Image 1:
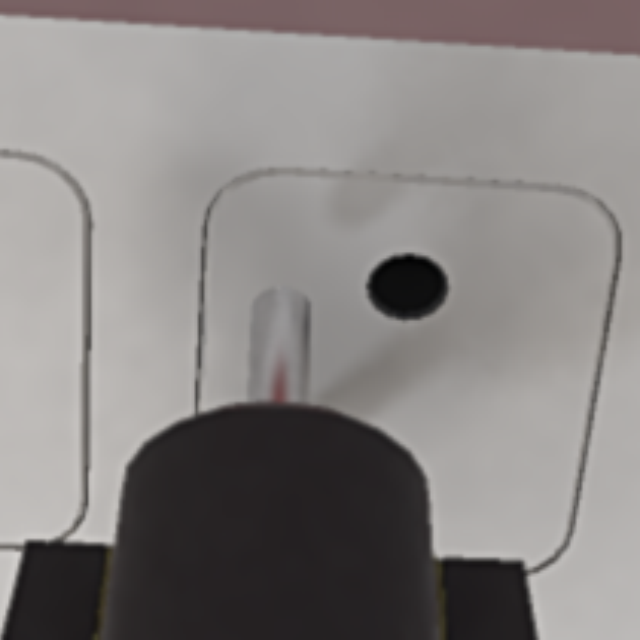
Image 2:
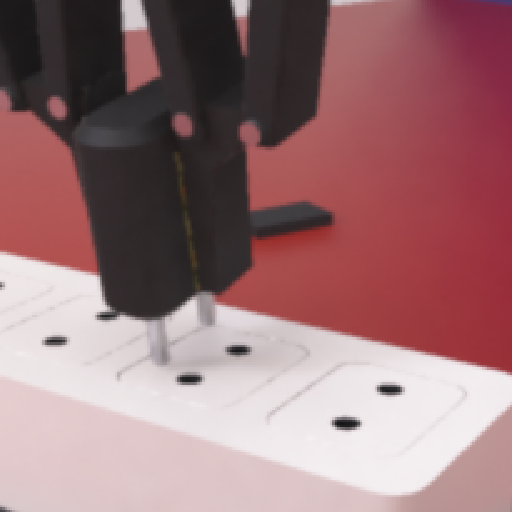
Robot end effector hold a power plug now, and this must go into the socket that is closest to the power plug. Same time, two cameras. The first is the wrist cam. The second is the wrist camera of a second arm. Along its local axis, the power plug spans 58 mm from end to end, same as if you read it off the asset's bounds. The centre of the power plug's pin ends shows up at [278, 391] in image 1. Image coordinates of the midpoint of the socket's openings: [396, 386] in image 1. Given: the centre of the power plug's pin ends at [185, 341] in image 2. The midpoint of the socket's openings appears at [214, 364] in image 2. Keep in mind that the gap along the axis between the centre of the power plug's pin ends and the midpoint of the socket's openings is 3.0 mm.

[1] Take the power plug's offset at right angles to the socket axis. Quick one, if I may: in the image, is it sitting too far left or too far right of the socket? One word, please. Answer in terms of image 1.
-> left
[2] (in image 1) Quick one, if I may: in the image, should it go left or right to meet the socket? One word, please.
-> right
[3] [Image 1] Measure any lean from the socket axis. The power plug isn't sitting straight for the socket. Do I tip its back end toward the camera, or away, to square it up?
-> Toward
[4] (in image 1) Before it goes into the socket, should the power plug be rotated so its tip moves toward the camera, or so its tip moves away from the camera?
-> It should be rotated so its tip moves away from the camera.
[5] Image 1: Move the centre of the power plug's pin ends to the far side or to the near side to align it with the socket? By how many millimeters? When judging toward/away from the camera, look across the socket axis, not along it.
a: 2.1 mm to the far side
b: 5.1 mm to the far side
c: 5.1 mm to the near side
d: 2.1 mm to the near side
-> a
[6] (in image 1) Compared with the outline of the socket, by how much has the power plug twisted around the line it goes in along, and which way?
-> Anticlockwise, 2°.
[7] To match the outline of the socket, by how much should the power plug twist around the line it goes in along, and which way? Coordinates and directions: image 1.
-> Clockwise, 2°.
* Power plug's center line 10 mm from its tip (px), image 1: [274, 503]
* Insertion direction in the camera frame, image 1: [0.02, -0.41, 0.91]
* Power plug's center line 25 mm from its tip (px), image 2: [171, 243]
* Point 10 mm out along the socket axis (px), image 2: [213, 323]
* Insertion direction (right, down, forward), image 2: [0.01, 0.91, 0.42]
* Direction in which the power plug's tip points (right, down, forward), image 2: [0.09, 0.84, 0.54]
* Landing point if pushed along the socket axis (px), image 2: [185, 353]
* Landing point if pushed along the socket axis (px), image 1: [279, 365]
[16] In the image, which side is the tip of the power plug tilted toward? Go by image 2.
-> Right
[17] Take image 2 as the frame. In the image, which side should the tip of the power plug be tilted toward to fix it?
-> Left
